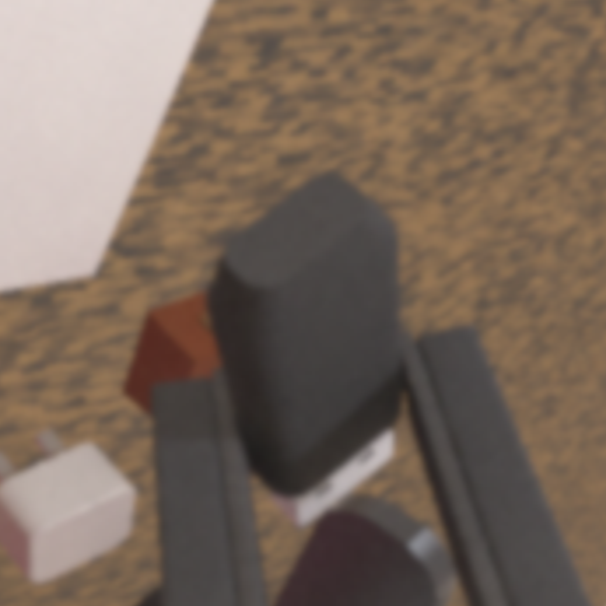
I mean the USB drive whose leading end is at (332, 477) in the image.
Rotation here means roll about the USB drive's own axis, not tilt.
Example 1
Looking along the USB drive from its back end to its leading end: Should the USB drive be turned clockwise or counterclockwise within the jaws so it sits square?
Clockwise
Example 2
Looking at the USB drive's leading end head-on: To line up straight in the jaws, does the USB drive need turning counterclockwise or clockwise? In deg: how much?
Counterclockwise, 31°
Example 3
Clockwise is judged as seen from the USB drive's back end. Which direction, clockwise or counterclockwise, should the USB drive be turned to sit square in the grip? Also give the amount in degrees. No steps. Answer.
Clockwise, 31°
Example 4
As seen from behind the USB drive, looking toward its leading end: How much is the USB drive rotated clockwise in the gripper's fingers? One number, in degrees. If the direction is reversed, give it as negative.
-31
